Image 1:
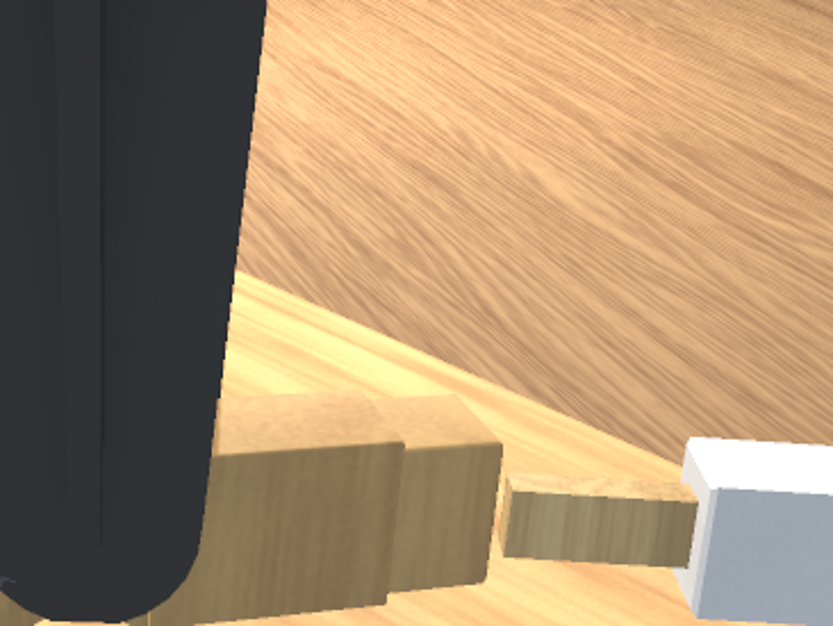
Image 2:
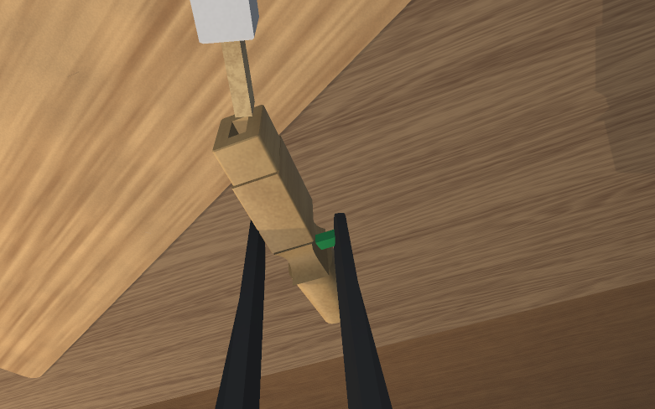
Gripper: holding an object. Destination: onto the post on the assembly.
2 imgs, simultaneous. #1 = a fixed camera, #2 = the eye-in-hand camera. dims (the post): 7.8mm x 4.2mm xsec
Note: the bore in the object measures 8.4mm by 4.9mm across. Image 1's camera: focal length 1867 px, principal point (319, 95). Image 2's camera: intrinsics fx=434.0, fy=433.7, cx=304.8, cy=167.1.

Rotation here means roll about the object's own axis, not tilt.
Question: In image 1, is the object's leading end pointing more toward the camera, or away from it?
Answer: away

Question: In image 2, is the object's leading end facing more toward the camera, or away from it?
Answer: toward

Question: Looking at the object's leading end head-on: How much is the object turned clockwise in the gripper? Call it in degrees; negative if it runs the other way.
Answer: 0.5
